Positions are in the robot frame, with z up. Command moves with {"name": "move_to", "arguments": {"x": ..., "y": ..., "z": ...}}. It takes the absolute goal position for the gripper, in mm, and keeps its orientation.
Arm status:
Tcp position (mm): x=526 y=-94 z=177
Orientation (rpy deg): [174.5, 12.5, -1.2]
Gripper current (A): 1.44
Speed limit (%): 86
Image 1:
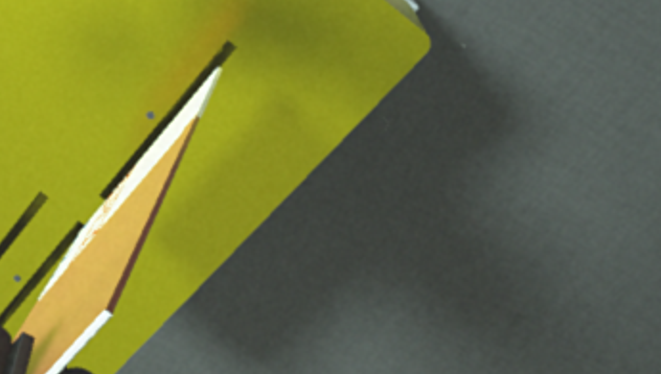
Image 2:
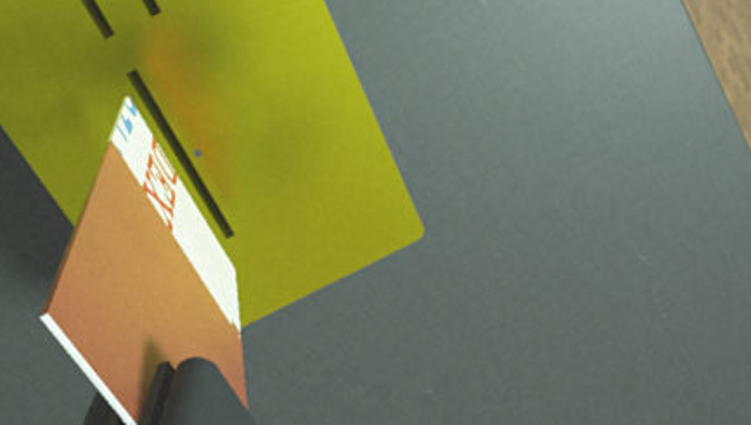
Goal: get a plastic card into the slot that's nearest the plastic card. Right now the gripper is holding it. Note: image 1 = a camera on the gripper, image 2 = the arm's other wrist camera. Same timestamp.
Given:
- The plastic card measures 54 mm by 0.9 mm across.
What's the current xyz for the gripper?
x=526 y=-94 z=177
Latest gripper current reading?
1.44 A
